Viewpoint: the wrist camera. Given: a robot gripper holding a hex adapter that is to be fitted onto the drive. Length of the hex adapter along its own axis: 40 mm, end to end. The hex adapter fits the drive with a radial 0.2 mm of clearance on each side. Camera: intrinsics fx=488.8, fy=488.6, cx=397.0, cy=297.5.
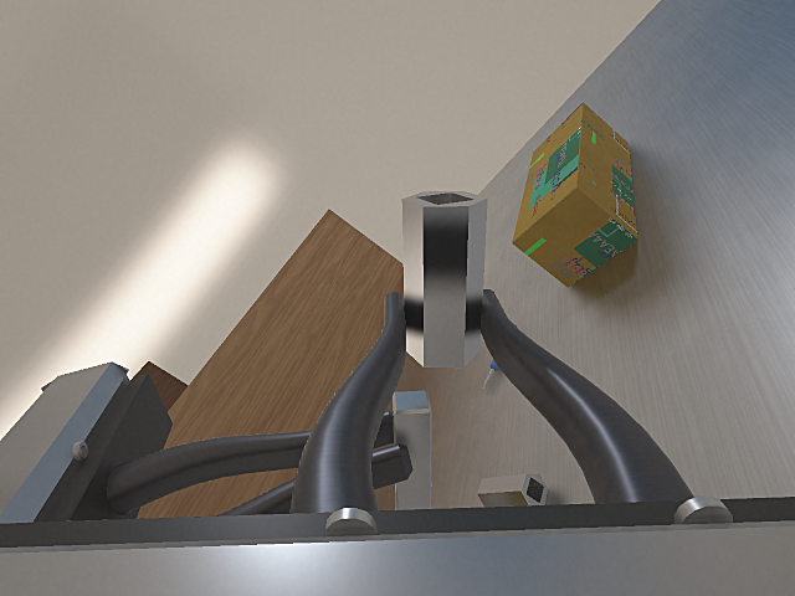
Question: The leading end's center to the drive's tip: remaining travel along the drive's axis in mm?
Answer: 10.5 mm
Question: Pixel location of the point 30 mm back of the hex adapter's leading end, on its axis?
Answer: [444, 239]
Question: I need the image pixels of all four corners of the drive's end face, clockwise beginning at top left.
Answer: [394, 391], [425, 390], [428, 408], [396, 410]
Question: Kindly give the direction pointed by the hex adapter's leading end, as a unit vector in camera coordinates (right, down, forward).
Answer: [0.02, 0.92, 0.39]
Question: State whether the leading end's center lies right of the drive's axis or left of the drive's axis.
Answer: Right
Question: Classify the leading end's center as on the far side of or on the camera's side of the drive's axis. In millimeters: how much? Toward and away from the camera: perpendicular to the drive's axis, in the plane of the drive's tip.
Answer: Far side, 6.6 mm
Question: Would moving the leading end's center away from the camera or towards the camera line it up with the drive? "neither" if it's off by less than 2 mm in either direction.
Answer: Towards
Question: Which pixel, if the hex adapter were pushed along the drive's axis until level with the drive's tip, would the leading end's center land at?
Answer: [441, 385]
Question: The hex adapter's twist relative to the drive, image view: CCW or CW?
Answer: CCW
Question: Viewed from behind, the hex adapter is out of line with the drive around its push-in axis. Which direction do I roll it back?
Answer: Clockwise
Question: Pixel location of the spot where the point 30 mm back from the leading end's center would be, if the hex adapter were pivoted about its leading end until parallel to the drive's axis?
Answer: [444, 239]
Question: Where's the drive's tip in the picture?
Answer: [411, 400]
